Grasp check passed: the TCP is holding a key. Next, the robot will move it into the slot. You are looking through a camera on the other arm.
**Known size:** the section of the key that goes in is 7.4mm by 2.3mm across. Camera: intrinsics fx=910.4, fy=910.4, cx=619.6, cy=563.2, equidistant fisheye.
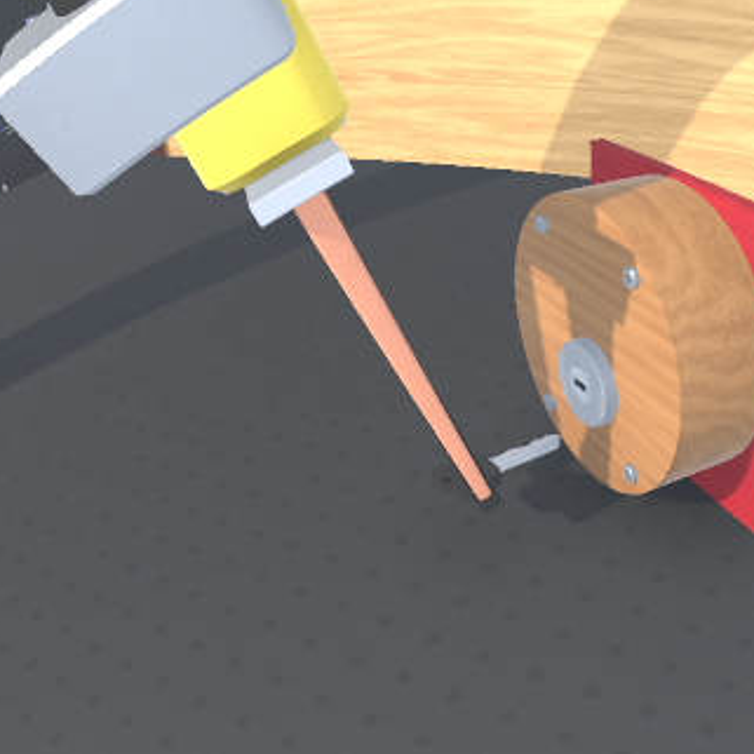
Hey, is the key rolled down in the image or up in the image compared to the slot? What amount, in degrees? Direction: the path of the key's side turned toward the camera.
Can't tell exactly from this view: somewhere between 12.0 degrees up and 40.0 degrees down. A closer look or another angle would help.
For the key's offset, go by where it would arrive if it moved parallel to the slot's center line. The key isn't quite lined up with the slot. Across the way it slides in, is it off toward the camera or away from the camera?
away
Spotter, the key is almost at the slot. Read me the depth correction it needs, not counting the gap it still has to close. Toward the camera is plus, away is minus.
+17.1 mm
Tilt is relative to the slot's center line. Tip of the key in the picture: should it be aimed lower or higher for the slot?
lower
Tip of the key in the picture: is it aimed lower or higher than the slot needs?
higher
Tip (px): [558, 438]
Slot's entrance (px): [580, 384]
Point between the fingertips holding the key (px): [475, 479]
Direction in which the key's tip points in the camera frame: [0.80, -0.40, 0.44]
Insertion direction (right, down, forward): [0.84, -0.36, 0.40]
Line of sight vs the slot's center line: 64.5 degrees
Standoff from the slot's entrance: 6.4 mm
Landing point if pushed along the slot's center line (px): [574, 433]
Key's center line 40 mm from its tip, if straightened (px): [455, 476]
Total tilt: 3.5 degrees
